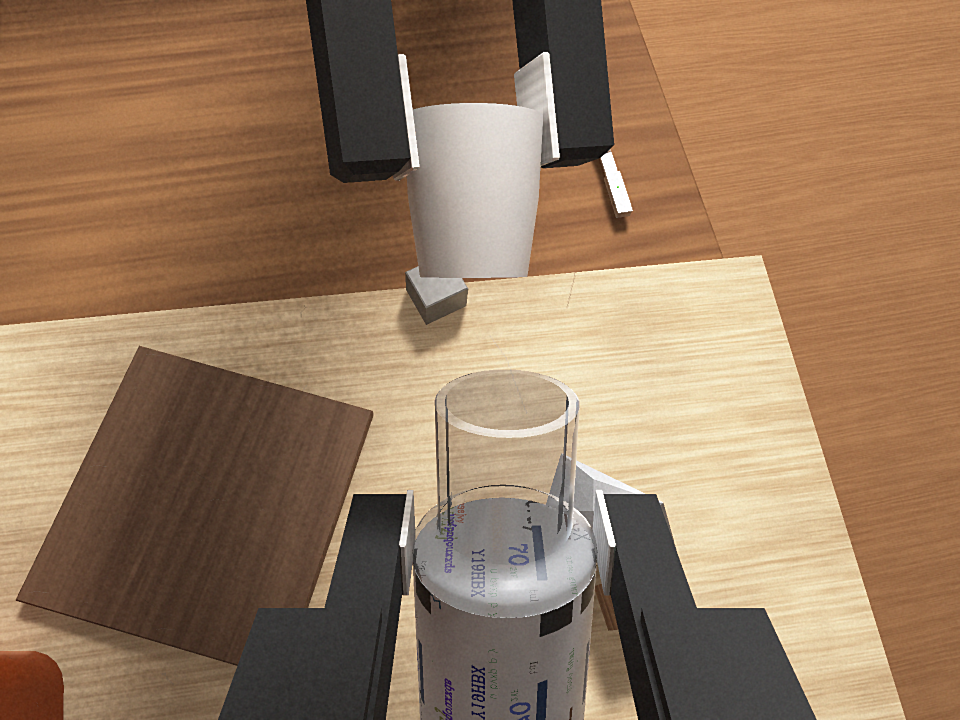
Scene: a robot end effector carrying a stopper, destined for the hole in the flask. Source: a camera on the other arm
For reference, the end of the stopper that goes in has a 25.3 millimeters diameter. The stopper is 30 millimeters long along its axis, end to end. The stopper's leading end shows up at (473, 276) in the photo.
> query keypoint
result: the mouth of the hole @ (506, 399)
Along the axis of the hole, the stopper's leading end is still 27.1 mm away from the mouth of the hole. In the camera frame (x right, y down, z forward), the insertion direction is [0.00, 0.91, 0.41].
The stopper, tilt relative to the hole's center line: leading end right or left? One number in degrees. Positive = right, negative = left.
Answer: 0
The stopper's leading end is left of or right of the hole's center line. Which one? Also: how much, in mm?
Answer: left, 7 mm
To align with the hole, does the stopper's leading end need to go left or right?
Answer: right
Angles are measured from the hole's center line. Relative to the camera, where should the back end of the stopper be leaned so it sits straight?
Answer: Toward the camera
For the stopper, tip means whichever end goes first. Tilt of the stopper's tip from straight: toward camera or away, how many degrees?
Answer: Toward, 17°
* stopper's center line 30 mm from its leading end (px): (473, 118)
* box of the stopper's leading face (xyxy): [420, 275, 527, 277]
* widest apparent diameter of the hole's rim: 123 px
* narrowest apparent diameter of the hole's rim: 57 px
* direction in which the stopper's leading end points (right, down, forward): [0.00, 0.99, 0.13]
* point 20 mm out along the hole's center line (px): (508, 310)
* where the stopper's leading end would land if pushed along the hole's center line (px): (474, 399)
